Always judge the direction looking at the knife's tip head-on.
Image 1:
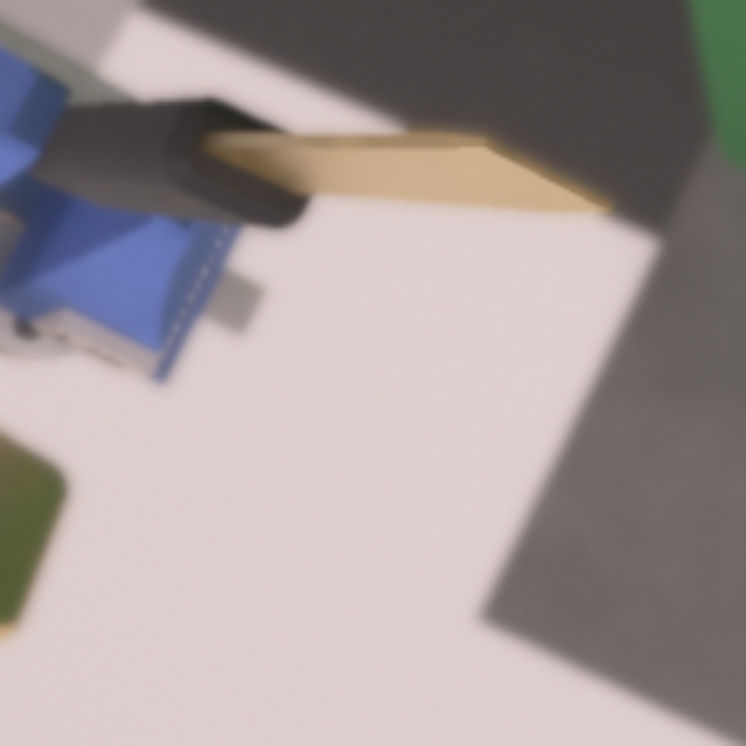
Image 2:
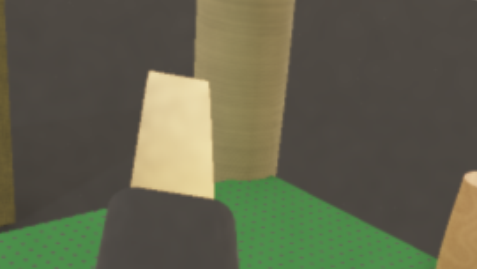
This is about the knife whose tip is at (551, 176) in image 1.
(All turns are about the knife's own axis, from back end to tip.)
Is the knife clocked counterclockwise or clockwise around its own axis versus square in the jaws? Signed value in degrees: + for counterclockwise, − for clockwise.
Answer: 4.1
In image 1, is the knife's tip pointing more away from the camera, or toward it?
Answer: toward
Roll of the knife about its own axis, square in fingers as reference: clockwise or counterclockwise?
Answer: counterclockwise
